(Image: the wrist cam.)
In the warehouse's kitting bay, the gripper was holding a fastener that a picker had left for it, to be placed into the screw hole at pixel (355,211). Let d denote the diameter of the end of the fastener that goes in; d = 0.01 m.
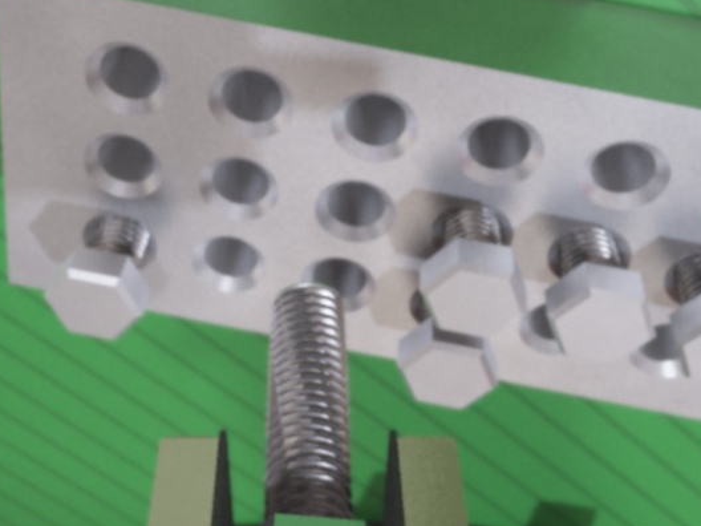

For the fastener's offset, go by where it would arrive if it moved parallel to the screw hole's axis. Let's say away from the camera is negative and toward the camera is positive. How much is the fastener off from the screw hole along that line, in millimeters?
+15.7 mm

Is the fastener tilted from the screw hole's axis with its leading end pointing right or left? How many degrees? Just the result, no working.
Left, 7°

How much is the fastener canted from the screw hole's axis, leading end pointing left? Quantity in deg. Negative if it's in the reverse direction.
+7
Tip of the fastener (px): (307, 306)
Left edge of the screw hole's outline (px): (325, 207)
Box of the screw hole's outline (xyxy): [325, 188, 384, 234]
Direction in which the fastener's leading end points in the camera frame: [0.00, -0.57, 0.82]

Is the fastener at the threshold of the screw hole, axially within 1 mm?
No
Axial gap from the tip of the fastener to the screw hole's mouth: 39.7 mm
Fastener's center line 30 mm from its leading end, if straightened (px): (273, 507)
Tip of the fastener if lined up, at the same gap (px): (332, 388)
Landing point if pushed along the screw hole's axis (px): (336, 136)
